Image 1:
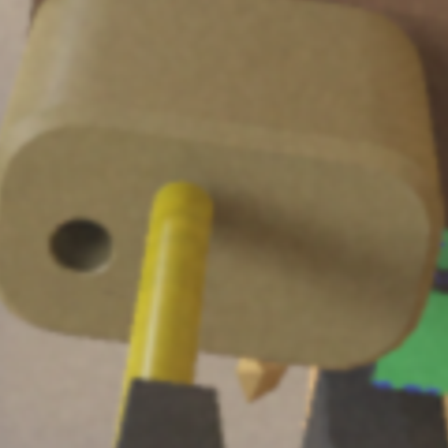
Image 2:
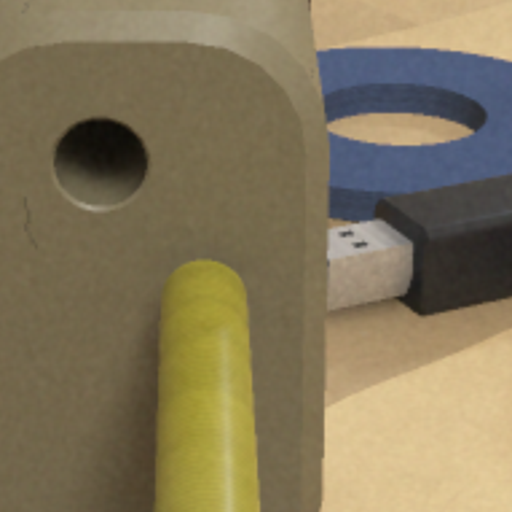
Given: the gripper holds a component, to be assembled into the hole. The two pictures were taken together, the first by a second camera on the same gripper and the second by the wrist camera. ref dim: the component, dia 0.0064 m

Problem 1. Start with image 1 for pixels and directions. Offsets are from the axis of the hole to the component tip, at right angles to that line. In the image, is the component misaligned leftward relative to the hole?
No
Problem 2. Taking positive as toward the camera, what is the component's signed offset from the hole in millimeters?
+8 mm
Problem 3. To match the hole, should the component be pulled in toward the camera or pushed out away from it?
Pushed out
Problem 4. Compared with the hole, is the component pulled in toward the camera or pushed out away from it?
Pulled in
